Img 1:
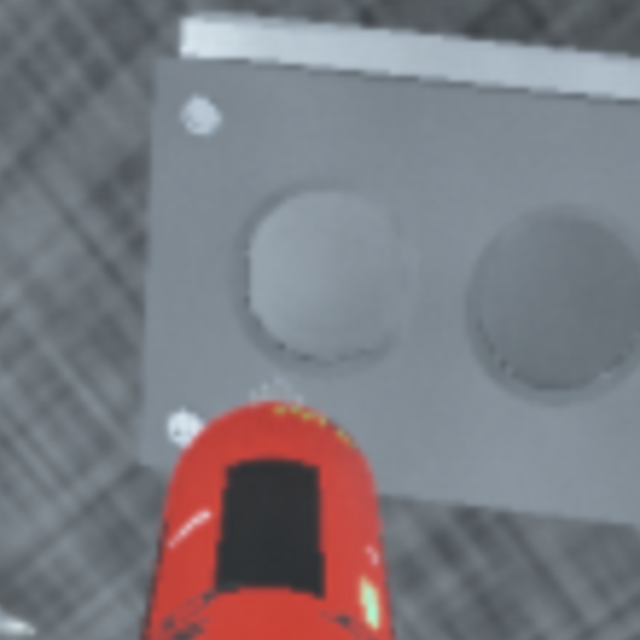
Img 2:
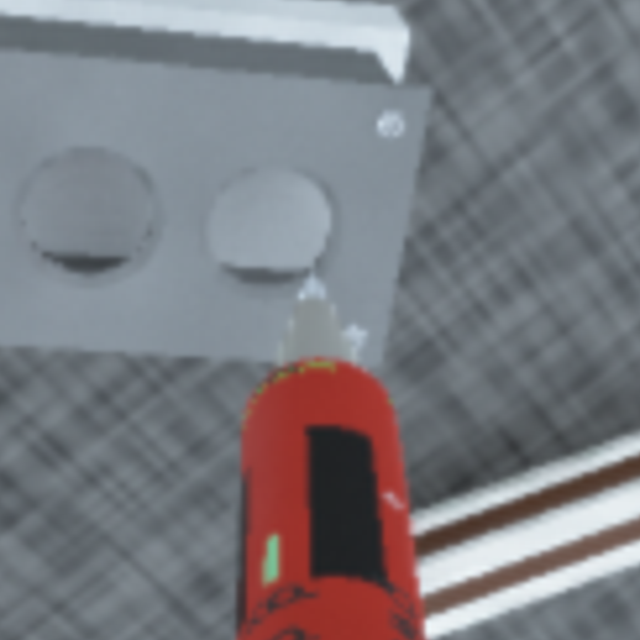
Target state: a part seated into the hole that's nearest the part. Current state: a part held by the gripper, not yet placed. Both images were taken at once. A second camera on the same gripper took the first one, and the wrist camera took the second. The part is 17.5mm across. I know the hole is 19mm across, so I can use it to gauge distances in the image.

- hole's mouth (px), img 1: (323, 281)
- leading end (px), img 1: (276, 385)
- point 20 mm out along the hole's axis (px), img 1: (301, 319)
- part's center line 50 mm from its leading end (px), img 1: (271, 547)
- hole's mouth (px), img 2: (271, 233)
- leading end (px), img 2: (312, 282)
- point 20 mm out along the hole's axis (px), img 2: (289, 288)
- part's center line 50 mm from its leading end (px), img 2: (321, 472)
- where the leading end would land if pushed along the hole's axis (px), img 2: (283, 203)
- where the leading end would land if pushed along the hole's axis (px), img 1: (309, 323)

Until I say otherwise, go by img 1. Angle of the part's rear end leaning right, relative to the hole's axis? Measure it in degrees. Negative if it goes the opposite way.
7

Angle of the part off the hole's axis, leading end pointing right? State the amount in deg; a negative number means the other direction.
-7

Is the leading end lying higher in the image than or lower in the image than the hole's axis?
lower

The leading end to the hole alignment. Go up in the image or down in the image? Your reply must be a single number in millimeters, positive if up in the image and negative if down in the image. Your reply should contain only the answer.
4.7

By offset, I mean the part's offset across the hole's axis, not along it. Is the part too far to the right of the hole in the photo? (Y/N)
N

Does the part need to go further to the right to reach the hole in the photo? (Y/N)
Y

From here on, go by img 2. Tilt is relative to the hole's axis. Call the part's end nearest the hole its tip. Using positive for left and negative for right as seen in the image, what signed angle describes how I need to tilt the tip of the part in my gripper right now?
7°
